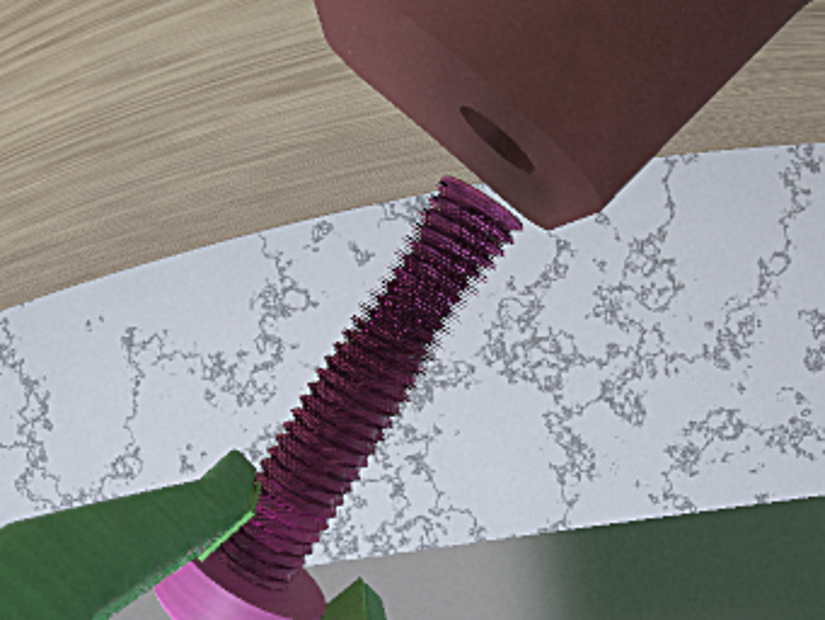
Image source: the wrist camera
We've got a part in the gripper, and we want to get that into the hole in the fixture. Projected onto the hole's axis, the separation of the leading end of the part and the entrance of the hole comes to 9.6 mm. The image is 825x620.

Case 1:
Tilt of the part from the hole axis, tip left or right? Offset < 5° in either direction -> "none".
left
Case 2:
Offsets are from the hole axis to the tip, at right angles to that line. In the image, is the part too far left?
No
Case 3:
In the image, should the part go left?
Yes
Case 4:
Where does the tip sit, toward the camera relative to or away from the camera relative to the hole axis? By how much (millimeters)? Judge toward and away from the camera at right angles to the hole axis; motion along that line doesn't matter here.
toward, 3.4 mm
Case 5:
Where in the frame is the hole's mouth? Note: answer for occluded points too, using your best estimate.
[497, 140]
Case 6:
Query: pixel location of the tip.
[484, 200]
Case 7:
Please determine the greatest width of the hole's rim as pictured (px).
100 px
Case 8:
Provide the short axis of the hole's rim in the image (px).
20 px
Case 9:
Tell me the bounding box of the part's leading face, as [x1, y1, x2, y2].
[445, 175, 522, 225]
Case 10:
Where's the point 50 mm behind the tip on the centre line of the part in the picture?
[317, 456]
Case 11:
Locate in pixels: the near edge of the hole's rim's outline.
[504, 131]
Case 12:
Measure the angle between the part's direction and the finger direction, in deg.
89°
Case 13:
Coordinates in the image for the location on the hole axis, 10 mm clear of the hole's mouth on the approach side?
[456, 182]
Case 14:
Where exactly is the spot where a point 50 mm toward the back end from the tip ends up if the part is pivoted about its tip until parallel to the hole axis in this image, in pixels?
[277, 428]
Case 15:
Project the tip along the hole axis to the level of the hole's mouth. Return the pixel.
[524, 158]
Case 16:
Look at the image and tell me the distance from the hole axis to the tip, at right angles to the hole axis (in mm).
6.2 mm
